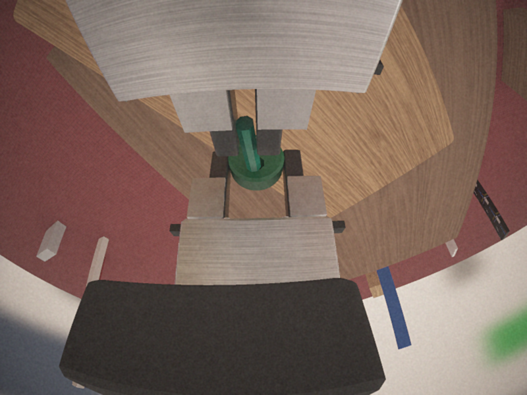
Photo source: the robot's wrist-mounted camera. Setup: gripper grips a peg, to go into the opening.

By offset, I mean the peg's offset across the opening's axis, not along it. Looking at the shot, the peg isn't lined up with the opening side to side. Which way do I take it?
Right
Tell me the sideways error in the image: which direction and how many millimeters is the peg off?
Left, 2 mm
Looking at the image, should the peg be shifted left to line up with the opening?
No
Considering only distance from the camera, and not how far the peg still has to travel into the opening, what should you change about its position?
Move it farther from the camera
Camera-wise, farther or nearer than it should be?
Nearer
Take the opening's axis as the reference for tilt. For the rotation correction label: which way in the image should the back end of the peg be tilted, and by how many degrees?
Right, 4°
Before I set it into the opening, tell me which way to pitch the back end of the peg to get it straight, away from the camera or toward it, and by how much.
Away from the camera by 3°
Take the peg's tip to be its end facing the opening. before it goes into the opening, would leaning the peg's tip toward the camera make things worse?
no
